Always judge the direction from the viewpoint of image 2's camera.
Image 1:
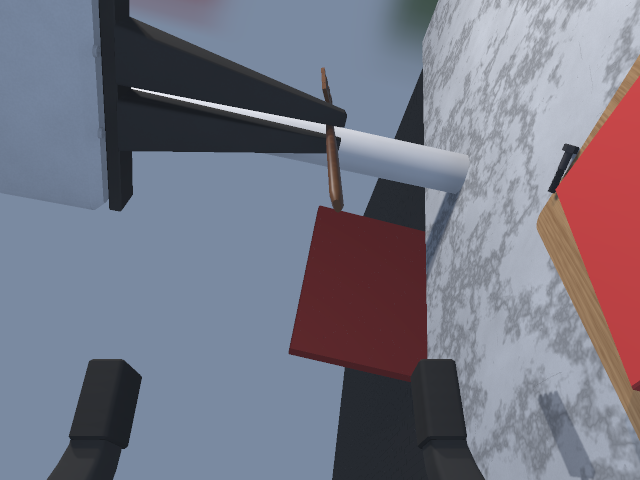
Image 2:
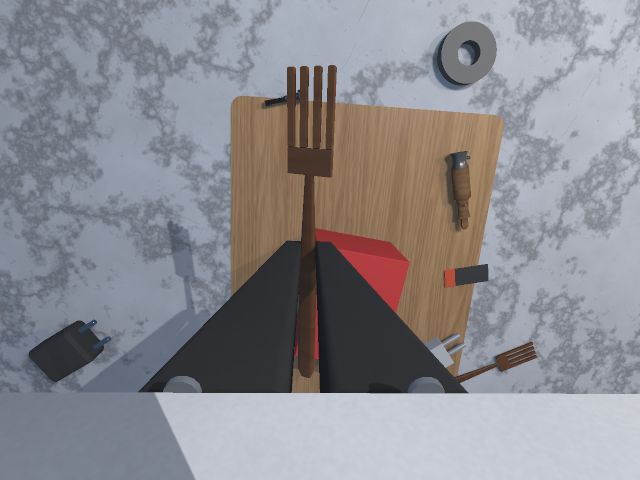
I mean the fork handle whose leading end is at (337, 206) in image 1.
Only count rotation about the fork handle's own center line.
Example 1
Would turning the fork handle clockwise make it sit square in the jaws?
No

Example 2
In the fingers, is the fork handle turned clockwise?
Yes

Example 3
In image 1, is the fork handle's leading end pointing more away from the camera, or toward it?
Toward

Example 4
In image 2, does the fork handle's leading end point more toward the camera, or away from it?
Away
